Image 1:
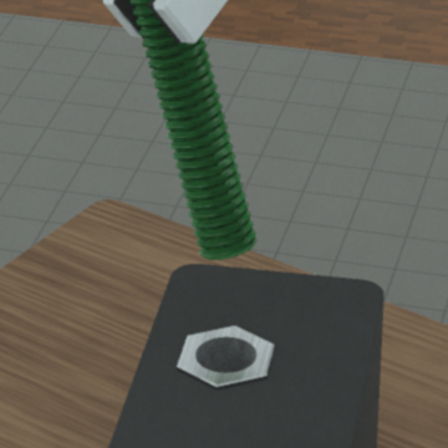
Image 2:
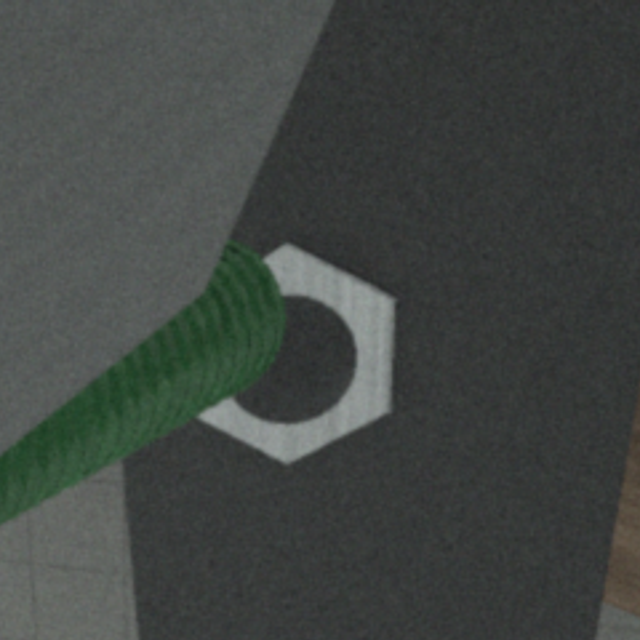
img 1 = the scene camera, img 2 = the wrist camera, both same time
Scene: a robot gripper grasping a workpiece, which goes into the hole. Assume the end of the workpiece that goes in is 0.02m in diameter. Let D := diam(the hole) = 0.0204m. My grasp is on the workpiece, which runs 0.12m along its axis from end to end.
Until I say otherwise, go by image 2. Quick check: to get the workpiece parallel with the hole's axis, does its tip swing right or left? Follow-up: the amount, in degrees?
17.4° left
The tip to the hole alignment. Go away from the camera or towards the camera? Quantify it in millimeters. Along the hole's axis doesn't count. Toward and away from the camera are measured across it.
15.0 mm away
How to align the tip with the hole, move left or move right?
Right
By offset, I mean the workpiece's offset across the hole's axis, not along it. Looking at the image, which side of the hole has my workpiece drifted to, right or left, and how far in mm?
Left, 11.5 mm
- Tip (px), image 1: (229, 248)
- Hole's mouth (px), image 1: (226, 354)
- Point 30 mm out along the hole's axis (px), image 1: (225, 278)
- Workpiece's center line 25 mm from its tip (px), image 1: (210, 177)
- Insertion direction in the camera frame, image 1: [-0.01, 0.78, 0.62]
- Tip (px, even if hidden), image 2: (217, 316)
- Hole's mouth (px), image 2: (286, 361)
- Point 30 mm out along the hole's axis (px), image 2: (238, 453)
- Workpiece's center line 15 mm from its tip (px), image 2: (154, 347)
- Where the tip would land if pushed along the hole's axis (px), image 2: (270, 234)
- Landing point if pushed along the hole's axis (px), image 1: (229, 321)
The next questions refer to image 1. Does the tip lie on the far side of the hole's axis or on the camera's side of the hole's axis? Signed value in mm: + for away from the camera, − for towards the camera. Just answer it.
18.9
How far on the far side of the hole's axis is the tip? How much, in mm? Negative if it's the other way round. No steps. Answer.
18.9
